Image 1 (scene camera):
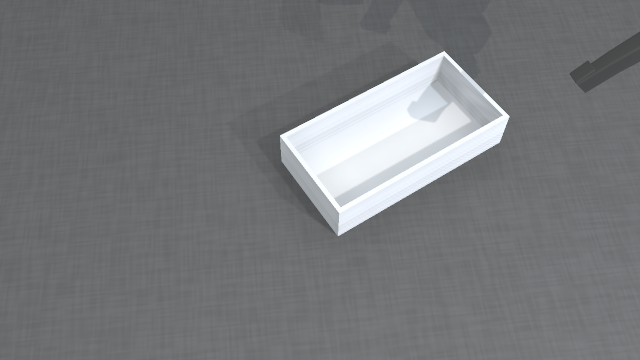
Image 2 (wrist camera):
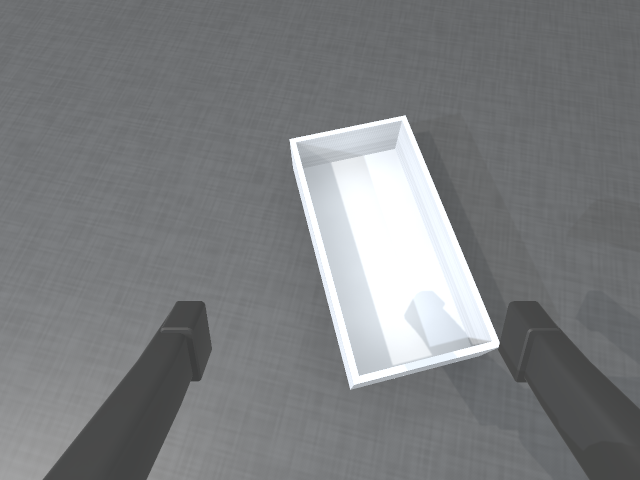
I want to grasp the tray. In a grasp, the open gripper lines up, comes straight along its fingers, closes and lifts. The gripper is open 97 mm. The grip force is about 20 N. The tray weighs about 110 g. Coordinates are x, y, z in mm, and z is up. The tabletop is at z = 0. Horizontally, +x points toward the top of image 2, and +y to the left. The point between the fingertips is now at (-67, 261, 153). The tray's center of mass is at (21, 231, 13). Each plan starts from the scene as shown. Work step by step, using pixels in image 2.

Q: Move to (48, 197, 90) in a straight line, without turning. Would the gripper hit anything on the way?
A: Path of the gripper's tip: (355, 326) to (451, 151)
Height above the table: 153 mm to 90 mm
Nothing is in the way.
Answer: No.

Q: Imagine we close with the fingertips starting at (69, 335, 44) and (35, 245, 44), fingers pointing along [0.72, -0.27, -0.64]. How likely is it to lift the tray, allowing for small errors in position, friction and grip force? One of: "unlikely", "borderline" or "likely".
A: Open fingertips: (232, 167) and (363, 209)
Their height above the table: 44 mm
Way in: clear.
The fingers overlap it by 1 mm from their tips.
They meet a corner or a slope.
That's too steep for friction to hold.
Answer: unlikely

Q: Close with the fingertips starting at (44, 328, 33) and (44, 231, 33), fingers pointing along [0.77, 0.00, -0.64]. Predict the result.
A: Open fingertips: (242, 205) and (380, 205)
Their height above the table: 33 mm
Way in: clear.
The fingers overlap it by 20 mm from their tips.
Width at the pads: 8 mm
Once gripped, the pads press on it head-on.
Weight: about 110 g
Center of mass: (378, 246)
The pads can hold that.
Answer: It's held firmly, and lifts cleanly.

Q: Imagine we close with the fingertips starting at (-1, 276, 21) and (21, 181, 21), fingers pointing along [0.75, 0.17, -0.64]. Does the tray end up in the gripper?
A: Open fingertips: (317, 271) and (451, 241)
Their height above the table: 21 mm
Way in: clear.
The fingers overlap it by 37 mm from their tips.
Width at the pads: 90 mm
Once gripped, the pads press on it head-on.
Weight: about 110 g
Center of mass: (378, 246)
The pads can hold that.
Answer: Yes.

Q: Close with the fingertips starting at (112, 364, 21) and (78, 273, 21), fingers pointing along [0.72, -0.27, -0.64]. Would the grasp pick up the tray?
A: Open fingertips: (207, 137) and (321, 173)
Their height above the table: 21 mm
Way in: a finger hits the tray at (306, 203).
Answer: No
